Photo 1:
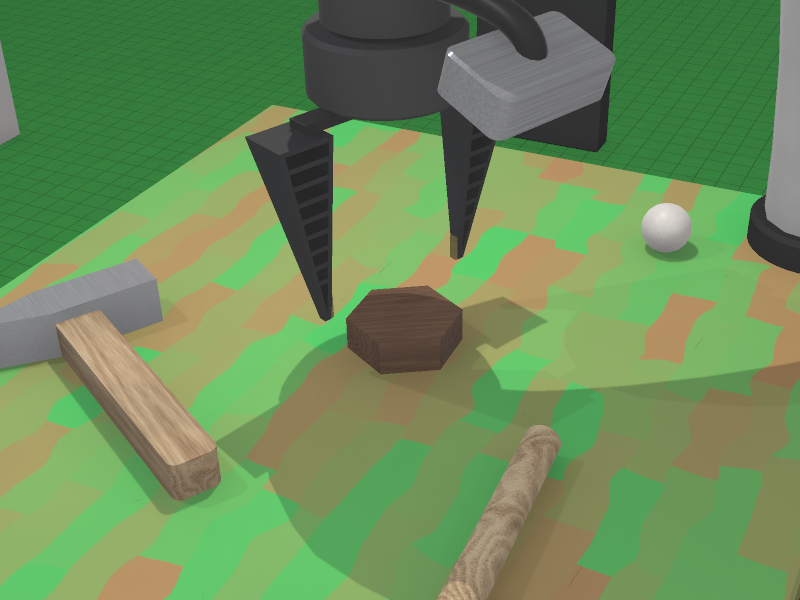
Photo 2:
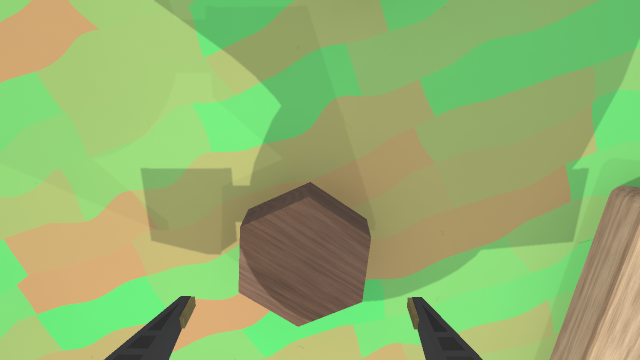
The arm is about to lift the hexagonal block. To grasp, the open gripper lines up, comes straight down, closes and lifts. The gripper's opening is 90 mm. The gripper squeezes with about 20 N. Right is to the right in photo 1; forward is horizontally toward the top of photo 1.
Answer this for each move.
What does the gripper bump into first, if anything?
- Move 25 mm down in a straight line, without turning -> Nothing
